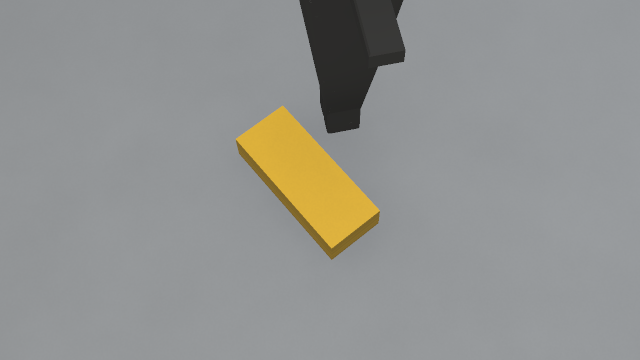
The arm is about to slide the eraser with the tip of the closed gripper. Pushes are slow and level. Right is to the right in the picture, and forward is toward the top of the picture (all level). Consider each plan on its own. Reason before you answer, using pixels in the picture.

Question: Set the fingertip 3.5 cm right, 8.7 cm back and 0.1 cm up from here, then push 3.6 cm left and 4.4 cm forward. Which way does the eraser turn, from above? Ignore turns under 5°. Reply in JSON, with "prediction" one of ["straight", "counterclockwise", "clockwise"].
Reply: Center of mass: (306, 181)
Path: (444, 331) to (339, 215)
The line of the push goes through the center of mass.
That leaves almost no lever to turn it.
Answer: {"prediction": "straight"}

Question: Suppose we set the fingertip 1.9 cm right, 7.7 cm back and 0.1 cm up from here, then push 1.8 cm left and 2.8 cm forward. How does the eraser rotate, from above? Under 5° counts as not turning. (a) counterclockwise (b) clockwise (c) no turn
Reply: Center of mass: (306, 181)
Path: (395, 305) to (342, 230)
The line of the push goes through the center of mass.
That leaves almost no lever to turn it.
Answer: c

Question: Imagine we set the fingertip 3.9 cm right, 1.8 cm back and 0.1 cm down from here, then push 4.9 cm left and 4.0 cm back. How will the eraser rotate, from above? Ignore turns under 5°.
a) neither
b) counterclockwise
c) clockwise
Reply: Center of mass: (306, 181)
Path: (440, 156) to (313, 256)
Looking along the push, its line passes 2.5 cm left of the center of mass.
Pushing on the left turns it clockwise.
Answer: c

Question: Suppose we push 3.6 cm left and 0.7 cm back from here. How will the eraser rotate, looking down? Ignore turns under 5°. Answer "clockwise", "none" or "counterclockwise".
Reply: Center of mass: (306, 181)
Path: (339, 114) to (248, 132)
Looking along the push, its line passes 2.5 cm right of the center of mass.
Pushing on the right turns it counterclockwise.
Answer: counterclockwise

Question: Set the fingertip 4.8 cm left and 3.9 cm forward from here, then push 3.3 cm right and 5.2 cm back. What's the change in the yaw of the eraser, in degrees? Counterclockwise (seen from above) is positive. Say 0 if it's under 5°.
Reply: Center of mass: (306, 181)
Path: (223, 33) to (302, 146)
Looking along the push, its line passes 0.6 cm left of the center of mass.
Pushing on the left turns it clockwise.
Answer: -13

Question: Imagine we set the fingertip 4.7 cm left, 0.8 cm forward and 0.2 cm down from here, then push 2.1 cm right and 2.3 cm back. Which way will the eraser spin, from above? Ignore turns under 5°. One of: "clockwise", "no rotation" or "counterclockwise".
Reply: Center of mass: (306, 181)
Path: (221, 101) to (273, 152)
Looking along the push, its line passes 0.1 cm right of the center of mass.
That leaves almost no lever to turn it.
Answer: no rotation

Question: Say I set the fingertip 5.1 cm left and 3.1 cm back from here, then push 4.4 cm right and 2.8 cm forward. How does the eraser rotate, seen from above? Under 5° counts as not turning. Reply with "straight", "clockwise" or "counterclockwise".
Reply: Center of mass: (306, 181)
Path: (206, 187) to (323, 122)
Looking along the push, its line passes 1.8 cm left of the center of mass.
Pushing on the left turns it clockwise.
Answer: clockwise

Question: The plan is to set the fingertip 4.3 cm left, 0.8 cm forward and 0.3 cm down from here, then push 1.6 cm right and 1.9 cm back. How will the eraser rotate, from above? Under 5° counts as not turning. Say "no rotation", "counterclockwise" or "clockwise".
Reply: Center of mass: (306, 181)
Path: (233, 100) to (271, 143)
The line of the push goes through the center of mass.
That leaves almost no lever to turn it.
Answer: no rotation
